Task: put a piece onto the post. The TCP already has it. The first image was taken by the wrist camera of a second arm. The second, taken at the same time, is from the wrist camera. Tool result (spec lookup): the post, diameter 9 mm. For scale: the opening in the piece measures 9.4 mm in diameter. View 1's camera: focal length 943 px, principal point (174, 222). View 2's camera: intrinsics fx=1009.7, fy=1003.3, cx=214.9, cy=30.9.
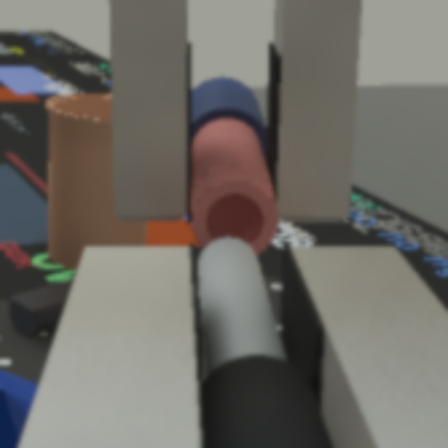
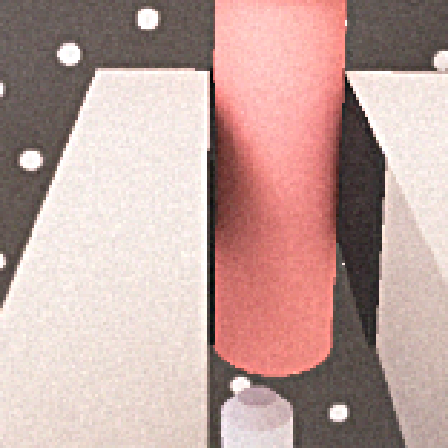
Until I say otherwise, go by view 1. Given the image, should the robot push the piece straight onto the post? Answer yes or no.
No. Tilt the piece's tail end 2° to the left and 3° further from the camera, pivoting on its leading end. Shift the piece 3 mm to the left and 4 mm further from the camera. Then guide it straight on.
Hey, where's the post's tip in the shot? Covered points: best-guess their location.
(227, 262)
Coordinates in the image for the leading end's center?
(234, 221)
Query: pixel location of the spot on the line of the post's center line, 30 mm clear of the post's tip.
(218, 215)
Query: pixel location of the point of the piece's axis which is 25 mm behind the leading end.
(229, 179)
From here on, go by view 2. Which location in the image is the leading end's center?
(271, 343)
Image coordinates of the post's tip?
(257, 396)
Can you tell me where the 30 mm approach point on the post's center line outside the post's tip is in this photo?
(255, 169)
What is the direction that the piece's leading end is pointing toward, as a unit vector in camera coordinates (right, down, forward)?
[-0.01, 0.97, 0.24]
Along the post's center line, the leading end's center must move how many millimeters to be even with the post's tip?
9 mm
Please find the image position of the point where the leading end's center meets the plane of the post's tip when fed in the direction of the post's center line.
(272, 414)
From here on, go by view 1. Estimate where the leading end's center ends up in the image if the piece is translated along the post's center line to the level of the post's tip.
(238, 236)
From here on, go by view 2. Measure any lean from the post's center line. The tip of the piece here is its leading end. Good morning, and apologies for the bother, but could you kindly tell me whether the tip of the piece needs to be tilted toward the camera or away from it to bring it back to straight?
Toward
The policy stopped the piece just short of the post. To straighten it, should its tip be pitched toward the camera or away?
Its tip should be pitched toward the camera.
